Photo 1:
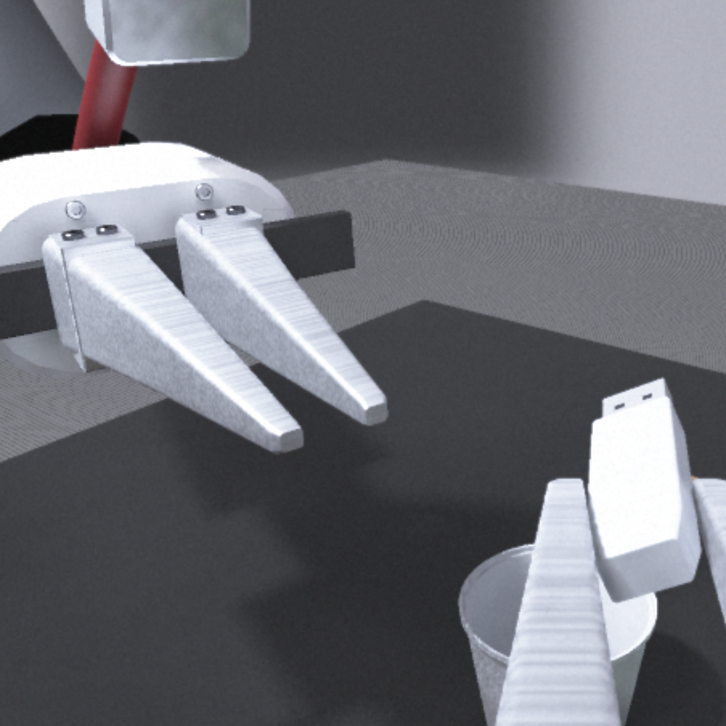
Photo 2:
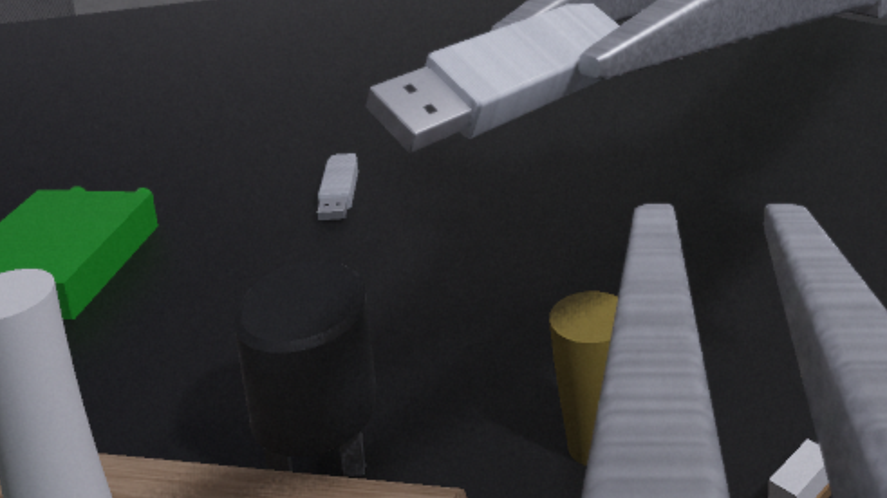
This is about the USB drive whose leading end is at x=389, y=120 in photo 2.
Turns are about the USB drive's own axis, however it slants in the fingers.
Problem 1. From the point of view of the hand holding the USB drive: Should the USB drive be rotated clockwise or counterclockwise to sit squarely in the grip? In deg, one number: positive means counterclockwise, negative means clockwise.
-24
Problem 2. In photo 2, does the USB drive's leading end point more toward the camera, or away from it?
toward
